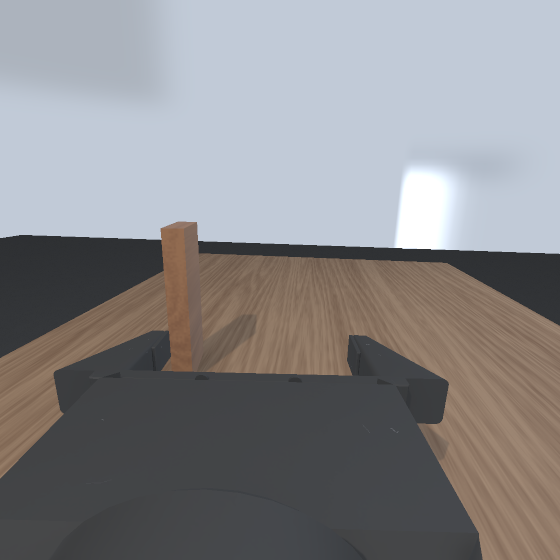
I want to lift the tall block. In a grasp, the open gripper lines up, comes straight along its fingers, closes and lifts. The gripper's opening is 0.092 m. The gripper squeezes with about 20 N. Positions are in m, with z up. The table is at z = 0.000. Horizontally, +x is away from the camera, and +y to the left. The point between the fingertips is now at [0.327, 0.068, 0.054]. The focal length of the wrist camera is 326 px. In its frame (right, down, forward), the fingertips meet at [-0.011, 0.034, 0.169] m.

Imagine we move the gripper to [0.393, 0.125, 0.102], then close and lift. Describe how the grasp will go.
It's held firmly, and lifts cleanly.

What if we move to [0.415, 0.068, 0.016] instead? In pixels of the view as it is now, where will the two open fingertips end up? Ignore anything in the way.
[208, 336] and [322, 339]

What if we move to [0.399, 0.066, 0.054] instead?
[206, 298] and [332, 301]

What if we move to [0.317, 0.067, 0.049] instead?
[166, 362] and [353, 366]

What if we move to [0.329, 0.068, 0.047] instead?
[172, 353] and [346, 357]

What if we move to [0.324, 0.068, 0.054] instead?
[168, 346] and [349, 350]

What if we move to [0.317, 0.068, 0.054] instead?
[163, 352] and [351, 357]
